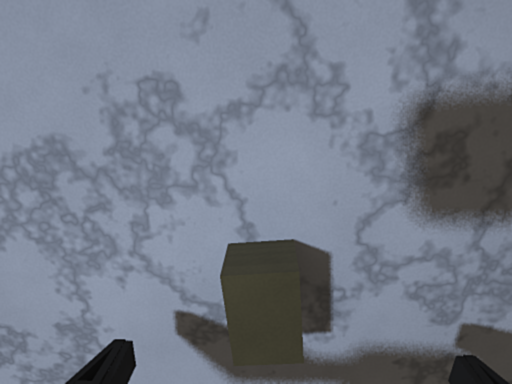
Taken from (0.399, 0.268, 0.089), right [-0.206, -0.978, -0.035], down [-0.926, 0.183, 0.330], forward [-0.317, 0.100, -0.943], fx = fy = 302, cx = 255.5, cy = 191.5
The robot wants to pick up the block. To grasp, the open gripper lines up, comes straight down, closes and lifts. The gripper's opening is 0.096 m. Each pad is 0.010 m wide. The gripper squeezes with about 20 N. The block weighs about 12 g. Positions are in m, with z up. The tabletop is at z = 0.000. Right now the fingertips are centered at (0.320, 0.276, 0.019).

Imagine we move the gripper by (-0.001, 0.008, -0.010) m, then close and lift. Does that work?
Yes
